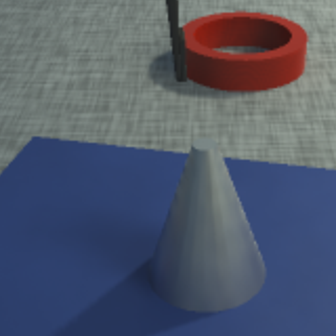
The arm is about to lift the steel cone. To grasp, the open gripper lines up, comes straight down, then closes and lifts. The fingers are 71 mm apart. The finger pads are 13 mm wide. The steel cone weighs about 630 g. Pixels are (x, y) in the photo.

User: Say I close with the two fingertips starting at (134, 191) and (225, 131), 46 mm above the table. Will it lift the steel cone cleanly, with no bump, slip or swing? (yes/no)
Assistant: no
